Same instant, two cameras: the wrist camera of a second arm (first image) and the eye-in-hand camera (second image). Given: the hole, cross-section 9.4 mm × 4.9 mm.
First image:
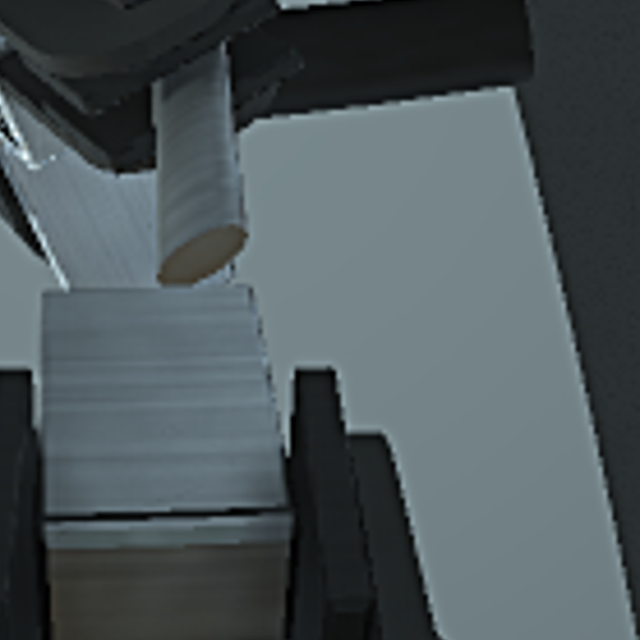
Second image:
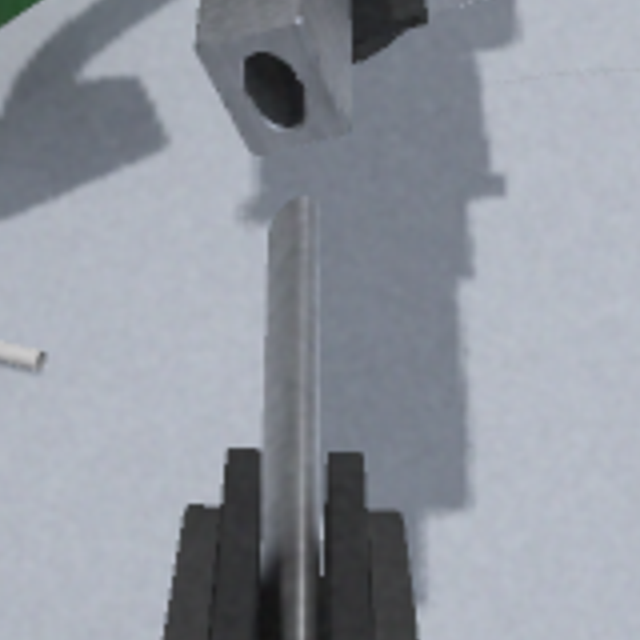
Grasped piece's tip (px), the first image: [202, 257]
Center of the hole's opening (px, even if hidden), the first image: [146, 343]
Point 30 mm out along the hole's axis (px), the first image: [130, 146]
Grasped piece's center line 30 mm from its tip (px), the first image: [191, 89]
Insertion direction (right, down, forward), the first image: [0.05, 0.38, -0.92]
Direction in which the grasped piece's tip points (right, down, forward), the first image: [0.00, 0.39, -0.92]
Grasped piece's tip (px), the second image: [292, 225]
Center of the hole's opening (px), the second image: [275, 93]
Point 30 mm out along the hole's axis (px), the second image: [261, 370]
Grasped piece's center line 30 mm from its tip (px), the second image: [289, 549]
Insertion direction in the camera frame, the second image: [0.02, -0.69, 0.73]
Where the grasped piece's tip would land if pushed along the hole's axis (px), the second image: [295, 129]
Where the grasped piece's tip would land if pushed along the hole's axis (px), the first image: [215, 343]

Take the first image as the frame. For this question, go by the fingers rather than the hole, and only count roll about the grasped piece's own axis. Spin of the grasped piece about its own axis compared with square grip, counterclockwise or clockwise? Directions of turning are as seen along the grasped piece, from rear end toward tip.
Clockwise

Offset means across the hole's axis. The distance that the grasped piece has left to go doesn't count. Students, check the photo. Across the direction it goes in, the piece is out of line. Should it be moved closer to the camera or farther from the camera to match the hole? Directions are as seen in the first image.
Closer

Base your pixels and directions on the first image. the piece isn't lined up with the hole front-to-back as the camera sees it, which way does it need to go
forward, toward the camera

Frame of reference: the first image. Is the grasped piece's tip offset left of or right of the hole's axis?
Right

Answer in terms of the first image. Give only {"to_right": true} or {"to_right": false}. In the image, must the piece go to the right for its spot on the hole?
{"to_right": false}

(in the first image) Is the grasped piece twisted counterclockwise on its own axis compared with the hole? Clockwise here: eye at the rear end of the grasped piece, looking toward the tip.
No

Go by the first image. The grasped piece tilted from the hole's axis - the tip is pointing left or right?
Left

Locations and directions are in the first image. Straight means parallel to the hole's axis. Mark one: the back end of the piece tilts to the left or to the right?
right
